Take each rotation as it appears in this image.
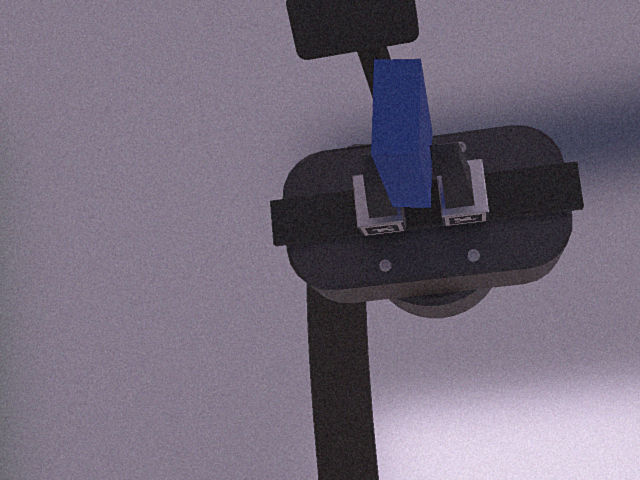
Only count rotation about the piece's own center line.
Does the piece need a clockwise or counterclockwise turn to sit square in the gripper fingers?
counterclockwise
